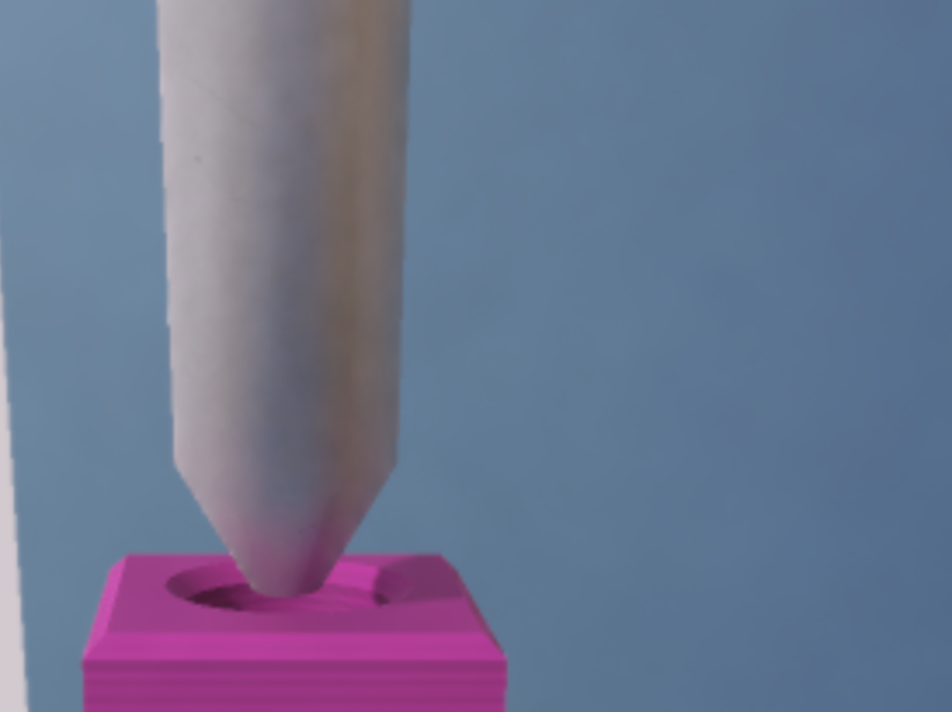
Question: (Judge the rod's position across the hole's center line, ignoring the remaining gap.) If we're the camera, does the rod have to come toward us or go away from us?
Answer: away from us

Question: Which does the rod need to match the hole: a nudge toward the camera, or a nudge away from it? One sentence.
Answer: It needs a nudge away from the camera.

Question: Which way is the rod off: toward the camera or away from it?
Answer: Toward the camera, 8.6 mm.

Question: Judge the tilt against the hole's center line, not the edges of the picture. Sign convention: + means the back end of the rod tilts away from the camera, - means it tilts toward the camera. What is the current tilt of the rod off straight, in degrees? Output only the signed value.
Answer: -10.1
